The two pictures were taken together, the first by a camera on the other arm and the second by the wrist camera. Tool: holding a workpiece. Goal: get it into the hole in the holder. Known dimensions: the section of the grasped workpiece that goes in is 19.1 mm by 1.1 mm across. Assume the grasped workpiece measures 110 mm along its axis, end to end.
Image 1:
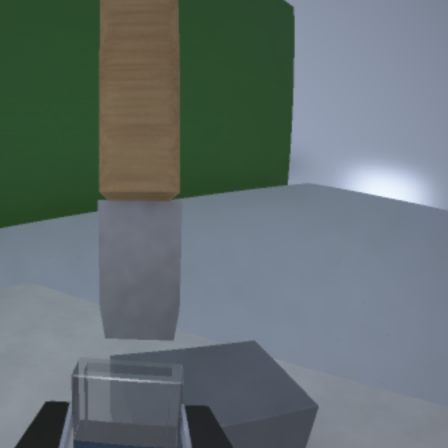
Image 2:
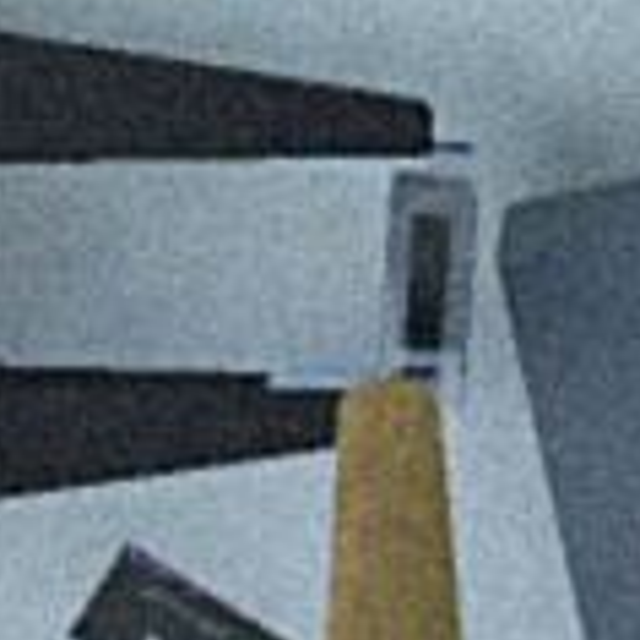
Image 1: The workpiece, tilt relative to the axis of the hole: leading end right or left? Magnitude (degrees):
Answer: Right, 2°

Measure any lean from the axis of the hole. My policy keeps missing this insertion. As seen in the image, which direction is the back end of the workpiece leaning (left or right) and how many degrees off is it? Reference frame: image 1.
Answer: Left, 2 degrees

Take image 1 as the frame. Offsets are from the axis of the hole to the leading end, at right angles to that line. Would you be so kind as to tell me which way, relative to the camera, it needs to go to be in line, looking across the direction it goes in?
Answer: Away from the camera

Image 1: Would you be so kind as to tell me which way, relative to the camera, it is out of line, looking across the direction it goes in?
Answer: Toward the camera

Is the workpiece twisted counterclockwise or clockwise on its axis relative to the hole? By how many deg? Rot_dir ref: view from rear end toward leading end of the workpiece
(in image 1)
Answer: 0°

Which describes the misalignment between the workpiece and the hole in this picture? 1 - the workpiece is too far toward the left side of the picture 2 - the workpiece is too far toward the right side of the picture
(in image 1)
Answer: 2

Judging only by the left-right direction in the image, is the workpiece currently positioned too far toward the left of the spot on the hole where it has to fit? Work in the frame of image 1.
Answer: No

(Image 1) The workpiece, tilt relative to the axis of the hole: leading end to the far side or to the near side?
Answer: Near side
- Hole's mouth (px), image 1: (128, 369)
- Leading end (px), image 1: (139, 339)
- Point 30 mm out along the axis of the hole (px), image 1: (132, 259)
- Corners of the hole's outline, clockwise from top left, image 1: (87, 362), (172, 367), (172, 376), (83, 370)
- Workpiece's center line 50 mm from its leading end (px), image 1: (140, 128)
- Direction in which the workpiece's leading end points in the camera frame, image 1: [0.00, 0.98, 0.21]
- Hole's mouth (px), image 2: (426, 303)
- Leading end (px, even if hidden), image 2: (384, 351)
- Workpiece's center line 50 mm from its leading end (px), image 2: (387, 522)
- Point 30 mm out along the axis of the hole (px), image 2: (424, 391)
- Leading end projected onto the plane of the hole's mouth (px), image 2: (387, 321)
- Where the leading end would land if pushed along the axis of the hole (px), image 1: (137, 378)

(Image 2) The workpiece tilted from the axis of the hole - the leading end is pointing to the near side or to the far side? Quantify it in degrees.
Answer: Far side, 2°

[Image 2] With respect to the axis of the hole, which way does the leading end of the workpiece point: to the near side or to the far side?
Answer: Far side

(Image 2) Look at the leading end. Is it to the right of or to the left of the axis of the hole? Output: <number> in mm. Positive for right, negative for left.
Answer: -5
